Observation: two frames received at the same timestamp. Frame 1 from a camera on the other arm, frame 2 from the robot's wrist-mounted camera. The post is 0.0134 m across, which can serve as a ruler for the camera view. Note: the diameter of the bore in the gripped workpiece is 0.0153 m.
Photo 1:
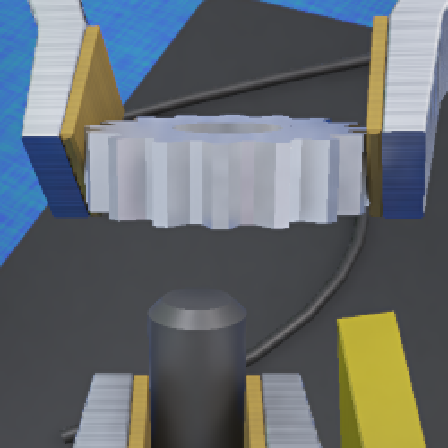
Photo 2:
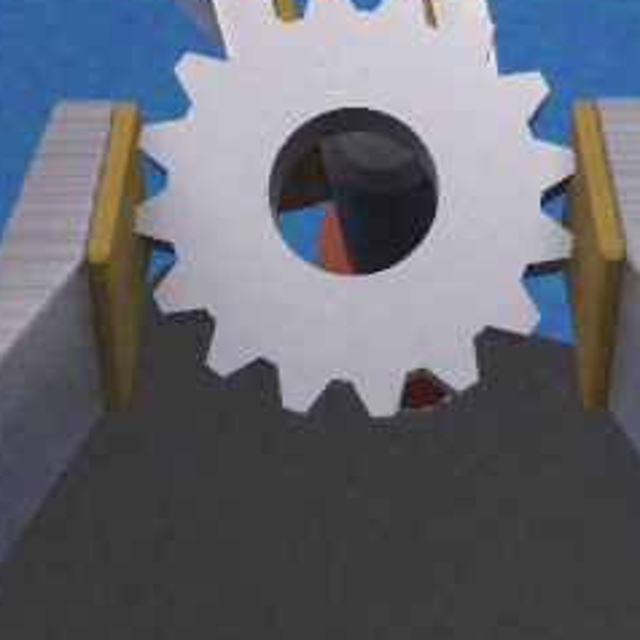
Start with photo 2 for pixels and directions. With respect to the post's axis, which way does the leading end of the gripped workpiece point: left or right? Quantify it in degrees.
0°

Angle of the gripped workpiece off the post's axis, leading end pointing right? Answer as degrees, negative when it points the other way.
0

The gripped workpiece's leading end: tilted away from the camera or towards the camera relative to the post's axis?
away

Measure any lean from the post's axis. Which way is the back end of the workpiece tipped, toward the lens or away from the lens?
Toward the lens

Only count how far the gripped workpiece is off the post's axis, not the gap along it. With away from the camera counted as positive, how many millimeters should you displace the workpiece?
11 mm

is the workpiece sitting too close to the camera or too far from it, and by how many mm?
too close to the camera, 11 mm
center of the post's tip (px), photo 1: (197, 298)
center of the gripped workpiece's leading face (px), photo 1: (226, 203)
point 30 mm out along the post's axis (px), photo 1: (197, 72)
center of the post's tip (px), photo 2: (381, 125)
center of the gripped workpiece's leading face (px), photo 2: (357, 210)
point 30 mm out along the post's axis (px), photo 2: (368, 20)
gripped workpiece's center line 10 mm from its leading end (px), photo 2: (353, 191)
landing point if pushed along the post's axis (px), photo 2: (362, 236)
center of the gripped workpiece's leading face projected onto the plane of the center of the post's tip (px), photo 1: (226, 273)

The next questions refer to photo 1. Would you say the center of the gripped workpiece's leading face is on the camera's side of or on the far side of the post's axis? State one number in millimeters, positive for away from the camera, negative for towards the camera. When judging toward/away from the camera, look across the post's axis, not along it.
11
